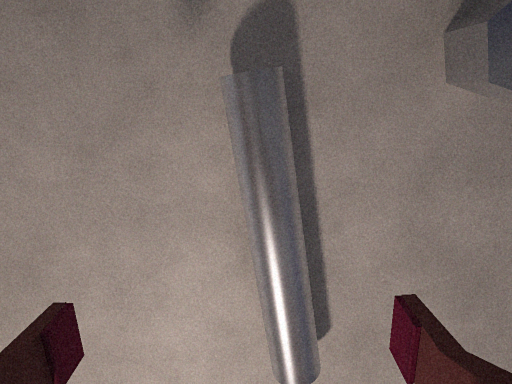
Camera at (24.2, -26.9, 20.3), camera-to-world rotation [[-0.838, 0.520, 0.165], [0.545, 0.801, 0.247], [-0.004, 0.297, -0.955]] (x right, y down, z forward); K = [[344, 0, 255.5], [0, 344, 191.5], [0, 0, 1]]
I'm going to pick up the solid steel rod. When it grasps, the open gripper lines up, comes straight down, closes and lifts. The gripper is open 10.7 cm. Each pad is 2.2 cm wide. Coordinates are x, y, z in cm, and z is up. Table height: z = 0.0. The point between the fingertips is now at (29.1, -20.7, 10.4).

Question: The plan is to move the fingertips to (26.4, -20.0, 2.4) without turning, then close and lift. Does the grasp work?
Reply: No.
